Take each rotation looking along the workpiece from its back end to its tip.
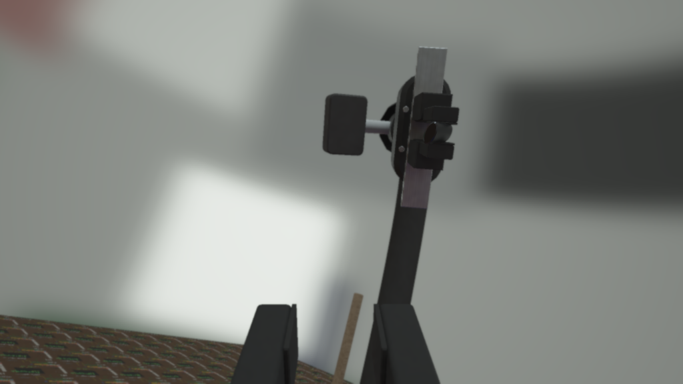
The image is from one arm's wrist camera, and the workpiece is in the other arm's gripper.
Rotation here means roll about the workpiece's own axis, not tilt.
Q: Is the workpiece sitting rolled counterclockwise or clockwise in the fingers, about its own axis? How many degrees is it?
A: counterclockwise, 17 degrees
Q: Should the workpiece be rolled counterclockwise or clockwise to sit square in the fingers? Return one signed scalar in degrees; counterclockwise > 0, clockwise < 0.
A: -17
